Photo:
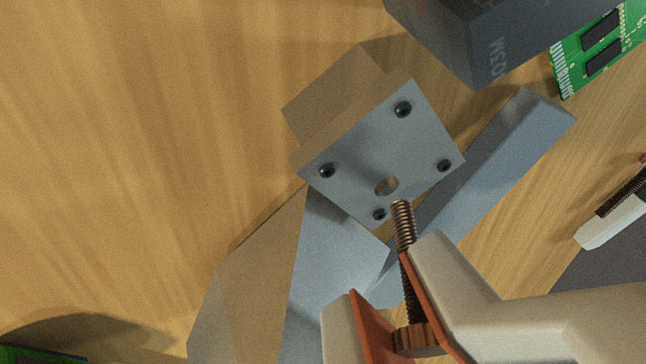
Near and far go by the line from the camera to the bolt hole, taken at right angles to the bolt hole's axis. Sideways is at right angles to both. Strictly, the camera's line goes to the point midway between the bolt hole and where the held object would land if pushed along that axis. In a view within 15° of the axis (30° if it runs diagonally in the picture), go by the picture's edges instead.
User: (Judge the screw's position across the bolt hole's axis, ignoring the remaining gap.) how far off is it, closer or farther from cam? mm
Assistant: farther, 5.3 mm
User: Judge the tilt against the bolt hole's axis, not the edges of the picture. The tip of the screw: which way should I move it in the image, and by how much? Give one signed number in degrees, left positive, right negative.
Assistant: 21.3°
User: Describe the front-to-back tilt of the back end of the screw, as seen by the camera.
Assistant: Leaning away from the camera
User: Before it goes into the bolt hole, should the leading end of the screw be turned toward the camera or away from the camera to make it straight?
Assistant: away
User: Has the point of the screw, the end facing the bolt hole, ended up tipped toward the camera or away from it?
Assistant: Toward the camera
